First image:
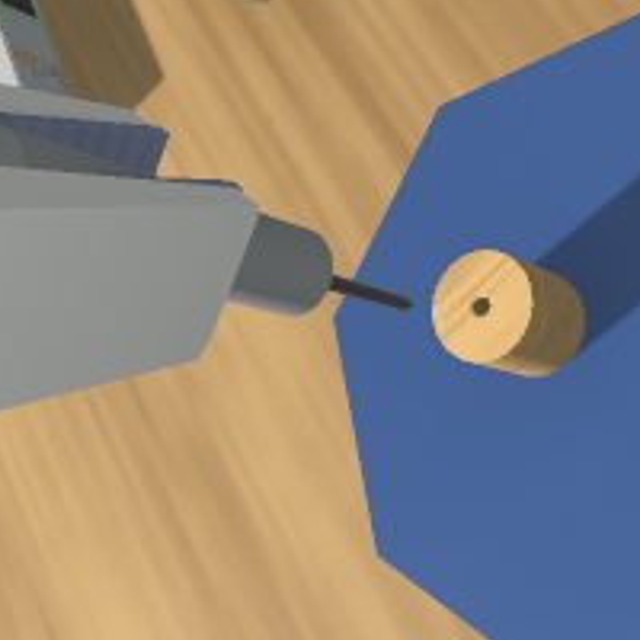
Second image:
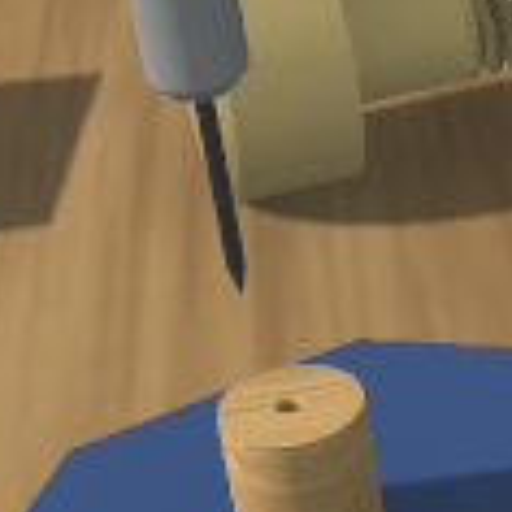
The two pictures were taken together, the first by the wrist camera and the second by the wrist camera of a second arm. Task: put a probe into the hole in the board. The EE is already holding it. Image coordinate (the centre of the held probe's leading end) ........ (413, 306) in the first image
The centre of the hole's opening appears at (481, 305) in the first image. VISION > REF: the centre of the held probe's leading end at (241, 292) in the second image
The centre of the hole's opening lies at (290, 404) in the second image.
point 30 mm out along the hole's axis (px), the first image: (356, 264)
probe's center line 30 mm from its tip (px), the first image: (265, 263)
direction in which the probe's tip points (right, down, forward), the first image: [0.51, 0.21, 0.84]
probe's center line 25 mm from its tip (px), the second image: (197, 63)
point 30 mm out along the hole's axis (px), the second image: (243, 144)
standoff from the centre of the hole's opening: 14.4 mm
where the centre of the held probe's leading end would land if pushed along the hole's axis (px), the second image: (264, 413)
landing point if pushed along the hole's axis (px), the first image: (469, 323)

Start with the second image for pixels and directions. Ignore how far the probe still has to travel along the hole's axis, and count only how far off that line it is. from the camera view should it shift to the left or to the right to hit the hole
to the right

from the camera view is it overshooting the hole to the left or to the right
to the left
